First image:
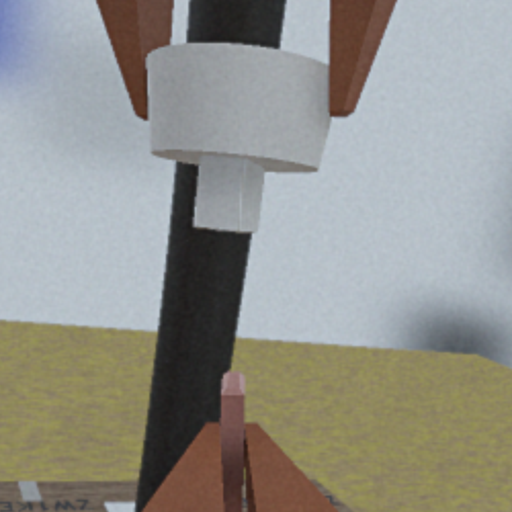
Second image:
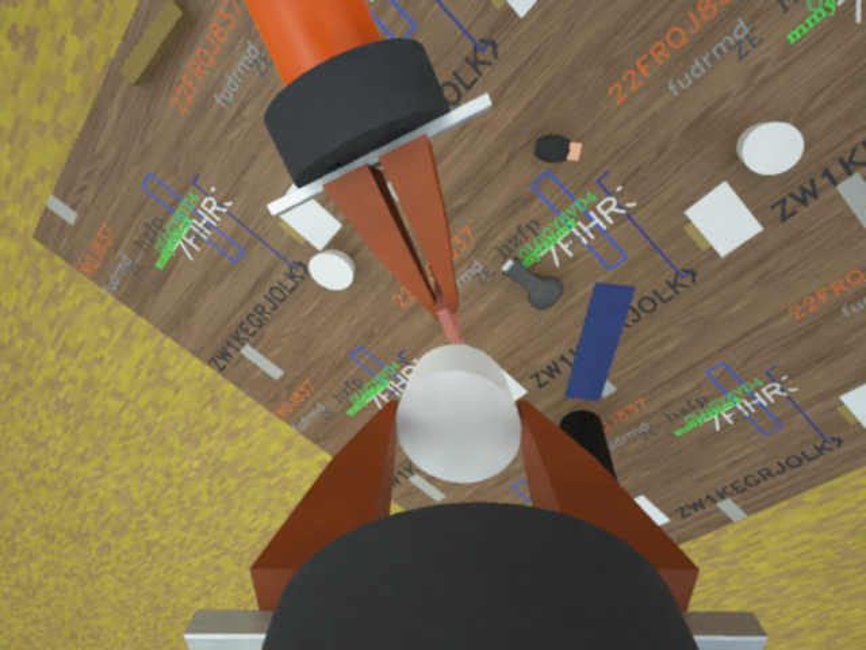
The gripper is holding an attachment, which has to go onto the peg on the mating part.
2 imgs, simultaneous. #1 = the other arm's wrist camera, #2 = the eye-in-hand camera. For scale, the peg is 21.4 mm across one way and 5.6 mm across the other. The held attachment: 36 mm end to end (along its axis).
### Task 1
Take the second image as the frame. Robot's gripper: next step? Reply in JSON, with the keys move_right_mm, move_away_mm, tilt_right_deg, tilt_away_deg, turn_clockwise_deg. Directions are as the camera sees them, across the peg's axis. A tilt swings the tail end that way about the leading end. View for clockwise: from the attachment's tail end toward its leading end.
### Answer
{"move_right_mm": -2.0, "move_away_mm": 0.5, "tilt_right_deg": 5, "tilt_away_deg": -1, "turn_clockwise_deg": -11}
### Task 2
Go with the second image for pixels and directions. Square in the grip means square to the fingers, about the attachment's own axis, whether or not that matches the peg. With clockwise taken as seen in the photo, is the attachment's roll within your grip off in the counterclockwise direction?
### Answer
Yes
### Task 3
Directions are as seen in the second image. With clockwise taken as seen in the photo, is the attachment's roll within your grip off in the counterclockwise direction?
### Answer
Yes
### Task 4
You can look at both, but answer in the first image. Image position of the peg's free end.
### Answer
(233, 379)
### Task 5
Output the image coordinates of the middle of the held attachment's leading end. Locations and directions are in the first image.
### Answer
(227, 230)
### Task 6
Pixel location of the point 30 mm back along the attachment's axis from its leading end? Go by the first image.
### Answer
(241, 101)
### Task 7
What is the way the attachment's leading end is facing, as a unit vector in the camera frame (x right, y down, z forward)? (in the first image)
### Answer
[-0.10, 0.98, 0.16]
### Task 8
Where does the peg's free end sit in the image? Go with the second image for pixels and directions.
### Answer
(449, 329)
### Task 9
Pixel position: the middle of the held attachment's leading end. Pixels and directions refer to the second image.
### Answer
(459, 370)
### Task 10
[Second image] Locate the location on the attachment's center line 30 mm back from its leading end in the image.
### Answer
(458, 418)
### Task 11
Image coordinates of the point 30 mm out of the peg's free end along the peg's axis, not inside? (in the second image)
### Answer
(453, 363)
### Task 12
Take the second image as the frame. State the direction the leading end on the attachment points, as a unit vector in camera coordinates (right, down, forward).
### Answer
[0.06, -0.51, 0.86]
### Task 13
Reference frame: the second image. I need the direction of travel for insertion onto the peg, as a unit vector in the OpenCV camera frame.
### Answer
[-0.03, -0.48, 0.88]
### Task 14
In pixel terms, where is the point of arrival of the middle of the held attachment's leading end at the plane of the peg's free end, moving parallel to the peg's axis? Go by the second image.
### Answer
(453, 328)
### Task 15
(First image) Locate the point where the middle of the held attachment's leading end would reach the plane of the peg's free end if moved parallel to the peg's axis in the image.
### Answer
(224, 379)
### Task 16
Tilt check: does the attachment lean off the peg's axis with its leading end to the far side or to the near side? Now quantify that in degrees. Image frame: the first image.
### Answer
0°
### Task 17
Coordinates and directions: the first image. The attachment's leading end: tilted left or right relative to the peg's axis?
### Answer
left
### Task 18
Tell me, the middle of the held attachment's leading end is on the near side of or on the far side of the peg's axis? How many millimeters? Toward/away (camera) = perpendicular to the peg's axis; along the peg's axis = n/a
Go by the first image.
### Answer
0.0 mm
